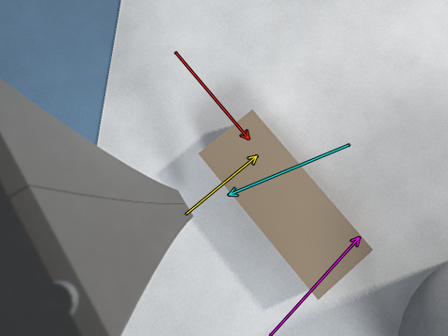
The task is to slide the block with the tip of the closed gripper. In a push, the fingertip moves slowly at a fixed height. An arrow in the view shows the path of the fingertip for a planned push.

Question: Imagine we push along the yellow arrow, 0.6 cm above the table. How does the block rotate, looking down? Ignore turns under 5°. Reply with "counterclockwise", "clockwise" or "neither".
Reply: clockwise
